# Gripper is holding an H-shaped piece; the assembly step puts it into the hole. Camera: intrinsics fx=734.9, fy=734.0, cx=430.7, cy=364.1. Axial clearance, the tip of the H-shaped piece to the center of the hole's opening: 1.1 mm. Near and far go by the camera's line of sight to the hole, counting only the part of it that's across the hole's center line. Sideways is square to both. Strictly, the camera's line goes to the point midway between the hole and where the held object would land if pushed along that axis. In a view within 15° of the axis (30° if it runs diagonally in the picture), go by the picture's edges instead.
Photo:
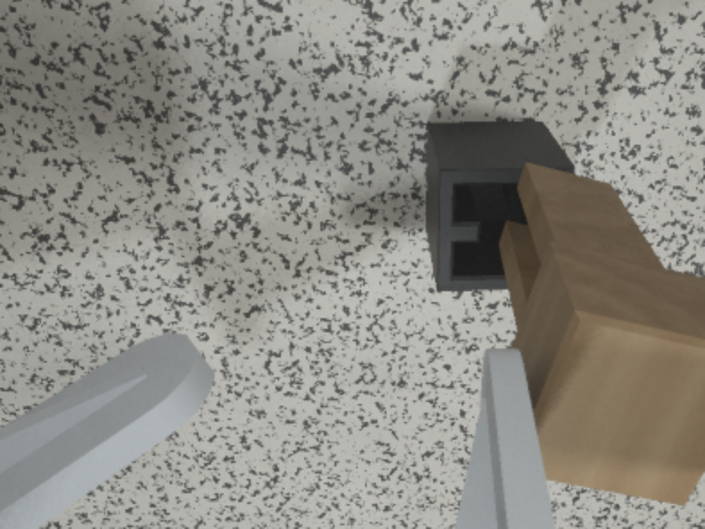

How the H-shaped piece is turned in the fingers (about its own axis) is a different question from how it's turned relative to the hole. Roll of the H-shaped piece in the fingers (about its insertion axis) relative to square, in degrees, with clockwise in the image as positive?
13°

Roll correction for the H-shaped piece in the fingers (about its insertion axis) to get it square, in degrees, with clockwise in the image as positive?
-13°

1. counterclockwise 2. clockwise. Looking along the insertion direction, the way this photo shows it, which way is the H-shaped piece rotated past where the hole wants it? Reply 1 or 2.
2

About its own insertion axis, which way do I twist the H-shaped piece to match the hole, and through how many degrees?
Counterclockwise, through 14 degrees.

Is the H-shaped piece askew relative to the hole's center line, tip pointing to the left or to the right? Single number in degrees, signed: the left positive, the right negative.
-3

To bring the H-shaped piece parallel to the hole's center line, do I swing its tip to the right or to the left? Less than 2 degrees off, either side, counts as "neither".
Left

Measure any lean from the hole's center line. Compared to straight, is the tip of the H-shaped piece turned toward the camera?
No

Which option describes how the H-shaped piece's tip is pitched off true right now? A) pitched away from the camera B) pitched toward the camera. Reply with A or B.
A
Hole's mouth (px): (503, 232)
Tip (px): (553, 214)
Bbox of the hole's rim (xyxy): [453, 184, 556, 277]
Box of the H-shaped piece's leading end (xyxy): [501, 162, 607, 262]
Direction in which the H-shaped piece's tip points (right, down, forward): [-0.01, -0.54, 0.84]
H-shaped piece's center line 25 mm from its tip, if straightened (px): (577, 257)
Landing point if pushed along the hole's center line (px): (552, 212)
